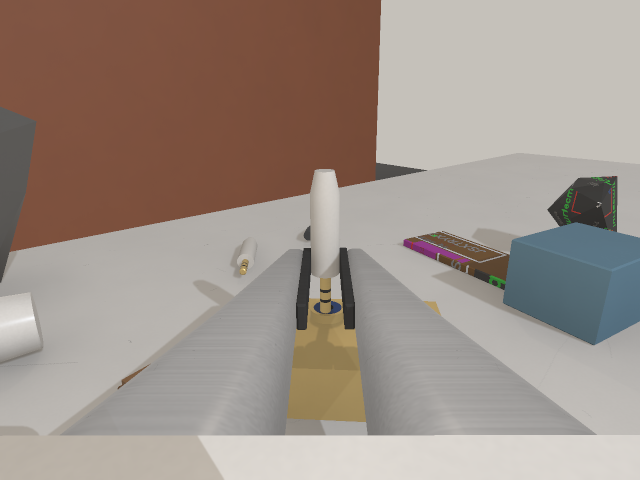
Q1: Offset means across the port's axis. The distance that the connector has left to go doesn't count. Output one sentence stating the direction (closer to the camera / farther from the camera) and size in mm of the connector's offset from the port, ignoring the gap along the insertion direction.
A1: The connector is 3 mm closer to the camera.

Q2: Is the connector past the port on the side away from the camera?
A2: No

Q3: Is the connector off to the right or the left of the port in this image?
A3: The left

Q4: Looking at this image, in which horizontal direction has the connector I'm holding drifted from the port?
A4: To the left.

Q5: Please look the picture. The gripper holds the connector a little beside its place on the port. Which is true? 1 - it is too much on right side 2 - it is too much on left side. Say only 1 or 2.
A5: 2
